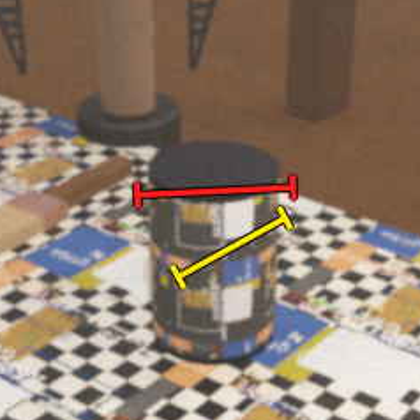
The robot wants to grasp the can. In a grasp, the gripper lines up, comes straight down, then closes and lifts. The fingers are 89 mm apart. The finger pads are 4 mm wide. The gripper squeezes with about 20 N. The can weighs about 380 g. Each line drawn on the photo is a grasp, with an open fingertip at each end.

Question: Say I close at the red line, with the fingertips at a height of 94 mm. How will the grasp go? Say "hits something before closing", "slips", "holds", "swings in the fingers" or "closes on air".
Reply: holds
